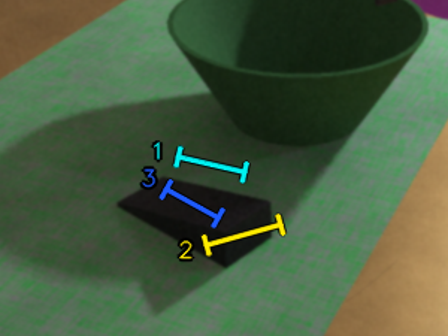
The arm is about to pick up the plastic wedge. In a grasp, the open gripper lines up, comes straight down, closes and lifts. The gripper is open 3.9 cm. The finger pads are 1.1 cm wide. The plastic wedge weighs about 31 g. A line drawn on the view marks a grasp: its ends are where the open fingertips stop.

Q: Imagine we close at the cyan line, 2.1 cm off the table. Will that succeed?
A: No
